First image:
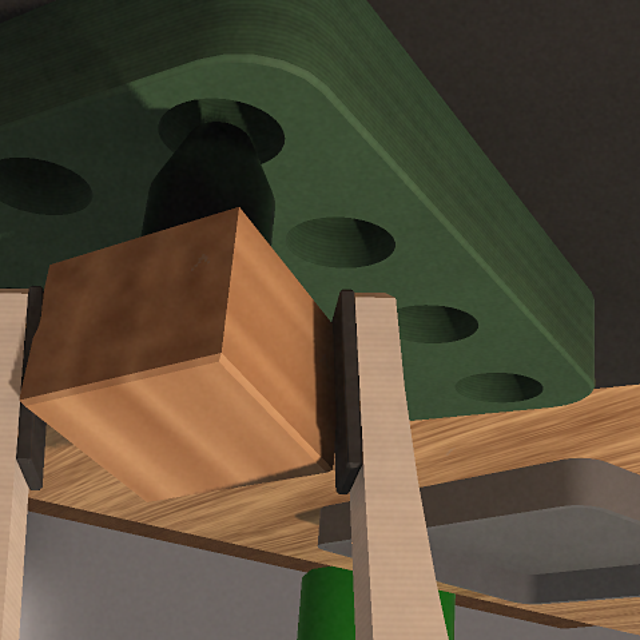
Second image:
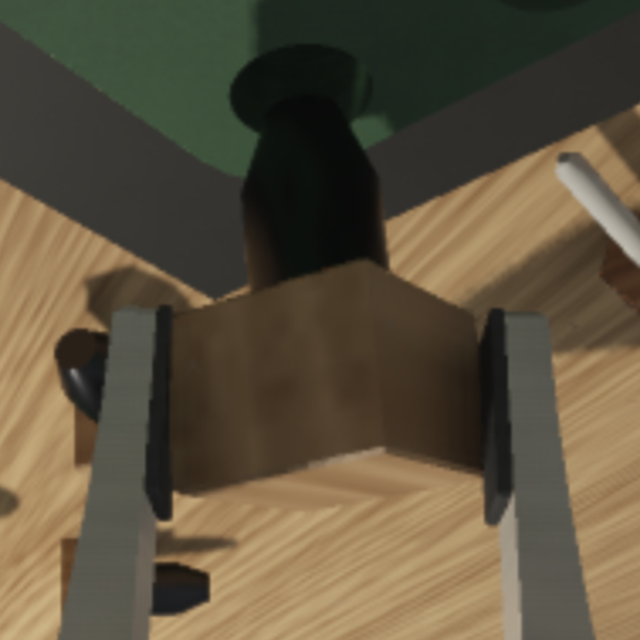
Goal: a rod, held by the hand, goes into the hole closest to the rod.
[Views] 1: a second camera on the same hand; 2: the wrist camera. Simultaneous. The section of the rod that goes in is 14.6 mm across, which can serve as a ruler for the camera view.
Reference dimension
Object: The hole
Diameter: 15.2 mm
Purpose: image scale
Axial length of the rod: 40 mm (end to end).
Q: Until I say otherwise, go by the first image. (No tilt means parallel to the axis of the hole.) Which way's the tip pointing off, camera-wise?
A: Away from the camera.
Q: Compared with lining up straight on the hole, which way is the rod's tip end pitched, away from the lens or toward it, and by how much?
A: Away from the lens, 12°
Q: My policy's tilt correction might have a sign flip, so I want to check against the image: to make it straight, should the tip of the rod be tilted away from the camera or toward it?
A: The tip should be tilted toward the camera.
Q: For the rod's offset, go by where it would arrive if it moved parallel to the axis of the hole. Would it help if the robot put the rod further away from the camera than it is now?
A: Yes
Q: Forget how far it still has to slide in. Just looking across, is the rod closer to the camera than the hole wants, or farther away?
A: closer
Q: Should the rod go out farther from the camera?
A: Yes
